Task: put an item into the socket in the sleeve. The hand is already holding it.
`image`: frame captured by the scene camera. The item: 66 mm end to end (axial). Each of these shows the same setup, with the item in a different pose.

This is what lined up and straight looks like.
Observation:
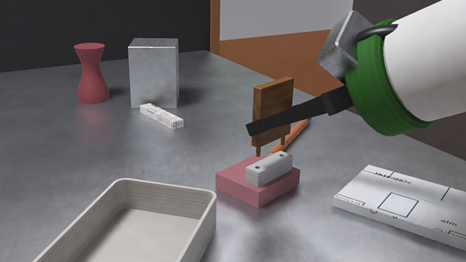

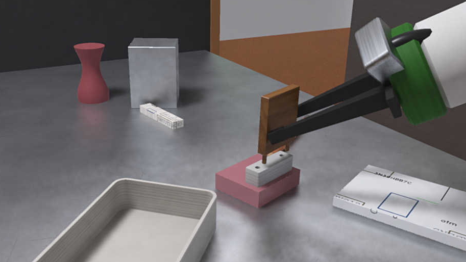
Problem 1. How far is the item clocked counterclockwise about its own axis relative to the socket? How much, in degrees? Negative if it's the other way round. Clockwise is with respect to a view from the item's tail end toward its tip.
2
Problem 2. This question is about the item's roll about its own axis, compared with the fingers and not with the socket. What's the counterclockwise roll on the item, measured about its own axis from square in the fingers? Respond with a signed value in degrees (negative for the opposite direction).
-27
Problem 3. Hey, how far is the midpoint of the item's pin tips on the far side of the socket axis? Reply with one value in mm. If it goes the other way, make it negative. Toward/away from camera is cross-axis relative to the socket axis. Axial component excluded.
4
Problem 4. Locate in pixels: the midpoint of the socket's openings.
(270,161)
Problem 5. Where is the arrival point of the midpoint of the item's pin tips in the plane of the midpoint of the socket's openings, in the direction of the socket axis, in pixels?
(275,159)

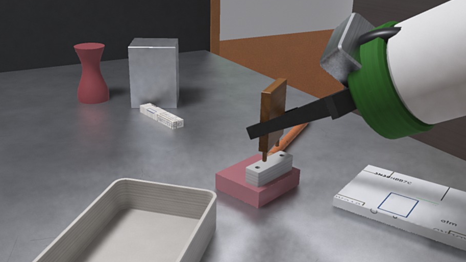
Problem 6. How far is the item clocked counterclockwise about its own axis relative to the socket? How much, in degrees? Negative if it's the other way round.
20
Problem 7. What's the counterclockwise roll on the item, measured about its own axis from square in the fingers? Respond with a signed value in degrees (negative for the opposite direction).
18
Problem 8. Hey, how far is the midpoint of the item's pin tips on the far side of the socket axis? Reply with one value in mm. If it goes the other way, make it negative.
-4
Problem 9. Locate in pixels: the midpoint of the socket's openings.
(270,161)
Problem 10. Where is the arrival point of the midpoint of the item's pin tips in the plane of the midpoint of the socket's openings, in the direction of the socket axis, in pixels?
(270,163)
